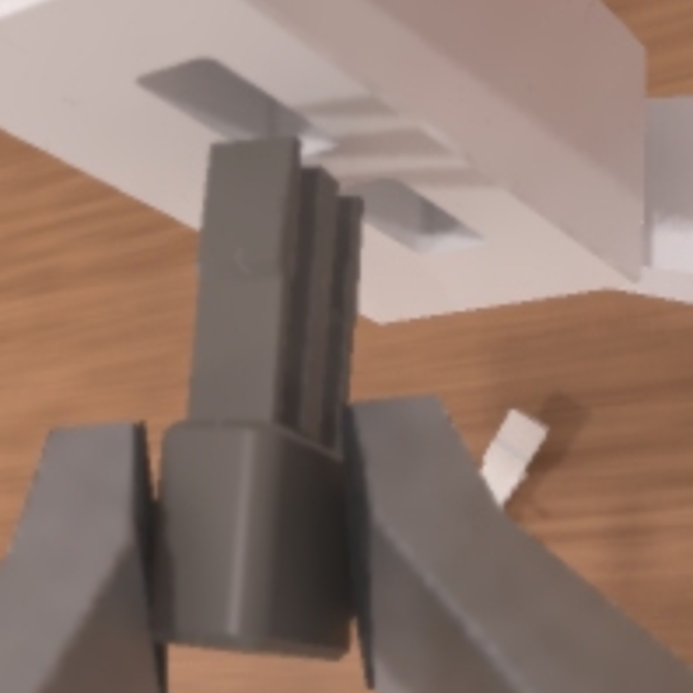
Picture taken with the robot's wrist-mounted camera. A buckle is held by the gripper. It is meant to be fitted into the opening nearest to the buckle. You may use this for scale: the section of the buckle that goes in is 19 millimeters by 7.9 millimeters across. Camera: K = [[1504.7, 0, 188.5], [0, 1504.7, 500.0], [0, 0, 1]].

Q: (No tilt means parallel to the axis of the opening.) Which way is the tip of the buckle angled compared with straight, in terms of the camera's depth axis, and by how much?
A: Toward the camera, 4°
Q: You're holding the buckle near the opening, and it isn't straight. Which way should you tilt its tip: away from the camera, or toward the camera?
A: away
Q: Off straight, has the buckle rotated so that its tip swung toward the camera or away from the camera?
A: Toward the camera
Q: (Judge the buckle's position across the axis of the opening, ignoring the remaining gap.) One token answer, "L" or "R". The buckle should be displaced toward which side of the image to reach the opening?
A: L
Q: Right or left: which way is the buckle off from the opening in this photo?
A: It's off to the right.
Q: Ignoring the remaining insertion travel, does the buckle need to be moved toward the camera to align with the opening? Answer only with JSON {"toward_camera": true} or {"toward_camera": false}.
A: {"toward_camera": true}
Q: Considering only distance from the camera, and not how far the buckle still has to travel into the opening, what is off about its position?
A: It is too far from the camera
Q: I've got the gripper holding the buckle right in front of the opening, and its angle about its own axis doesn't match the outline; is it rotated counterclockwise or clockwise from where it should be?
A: It's rotated 13° clockwise from where it should be.
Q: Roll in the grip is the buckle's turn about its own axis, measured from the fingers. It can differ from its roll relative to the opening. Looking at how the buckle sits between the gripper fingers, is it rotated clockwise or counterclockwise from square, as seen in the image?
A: Counterclockwise
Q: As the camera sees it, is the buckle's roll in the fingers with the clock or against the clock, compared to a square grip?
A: against the clock
